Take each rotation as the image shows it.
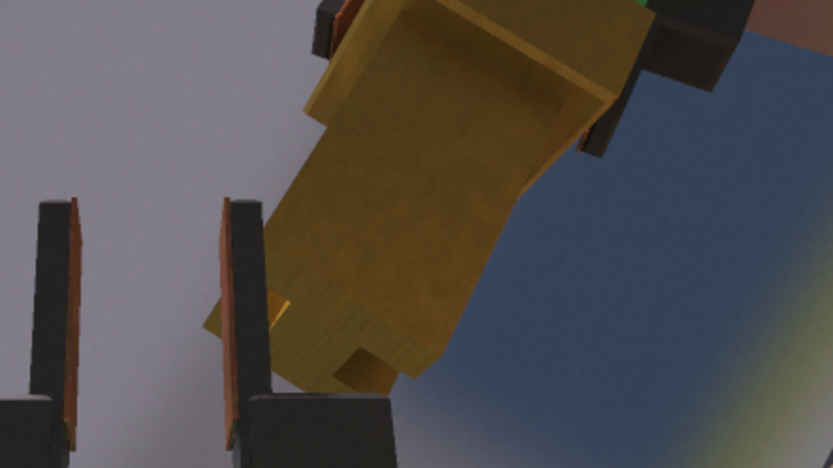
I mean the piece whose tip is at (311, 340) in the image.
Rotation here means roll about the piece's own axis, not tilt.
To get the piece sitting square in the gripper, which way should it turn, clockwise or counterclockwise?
Counterclockwise
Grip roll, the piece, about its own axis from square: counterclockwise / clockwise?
Clockwise
